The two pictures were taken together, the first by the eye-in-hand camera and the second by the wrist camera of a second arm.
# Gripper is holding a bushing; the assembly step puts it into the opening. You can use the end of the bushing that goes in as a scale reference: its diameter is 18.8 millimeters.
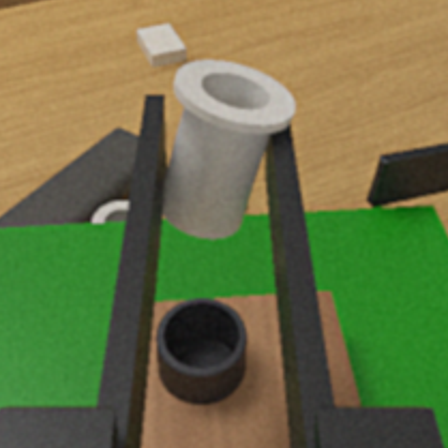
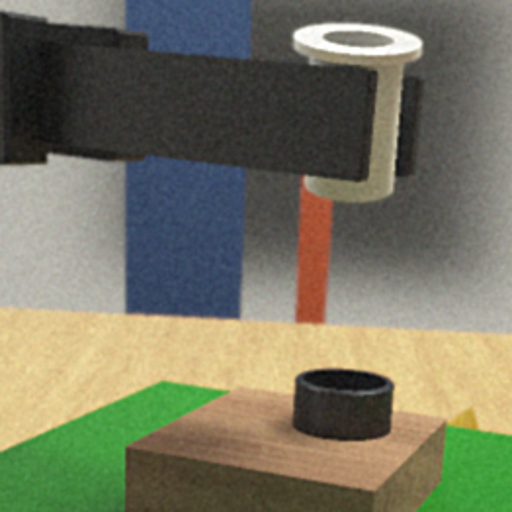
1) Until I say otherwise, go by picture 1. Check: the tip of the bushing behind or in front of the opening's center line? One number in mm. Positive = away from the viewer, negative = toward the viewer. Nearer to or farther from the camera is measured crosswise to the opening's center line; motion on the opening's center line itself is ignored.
-1.9
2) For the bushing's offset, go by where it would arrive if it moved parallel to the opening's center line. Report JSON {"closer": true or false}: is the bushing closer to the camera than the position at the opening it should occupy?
{"closer": true}
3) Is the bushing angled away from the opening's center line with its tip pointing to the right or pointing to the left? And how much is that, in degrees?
14° left
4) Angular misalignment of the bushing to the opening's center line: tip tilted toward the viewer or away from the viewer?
Toward
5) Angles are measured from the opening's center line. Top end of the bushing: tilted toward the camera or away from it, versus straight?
Away
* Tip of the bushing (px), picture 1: (200, 209)
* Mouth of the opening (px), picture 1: (201, 333)
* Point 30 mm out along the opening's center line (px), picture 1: (200, 244)
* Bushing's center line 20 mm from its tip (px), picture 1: (223, 132)
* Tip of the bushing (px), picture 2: (348, 186)
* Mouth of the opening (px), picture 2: (344, 379)
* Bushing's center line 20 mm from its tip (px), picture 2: (354, 91)
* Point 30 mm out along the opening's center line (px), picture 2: (353, 245)
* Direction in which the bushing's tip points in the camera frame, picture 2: [-0.06, 0.84, 0.54]
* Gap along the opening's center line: 42.5 mm
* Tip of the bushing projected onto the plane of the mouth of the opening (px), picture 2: (336, 378)
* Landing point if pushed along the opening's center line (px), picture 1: (202, 340)
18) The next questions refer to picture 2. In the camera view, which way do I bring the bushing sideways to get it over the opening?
To the right
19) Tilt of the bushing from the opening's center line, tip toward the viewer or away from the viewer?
Away
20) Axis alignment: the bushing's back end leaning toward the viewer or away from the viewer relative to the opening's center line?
Toward
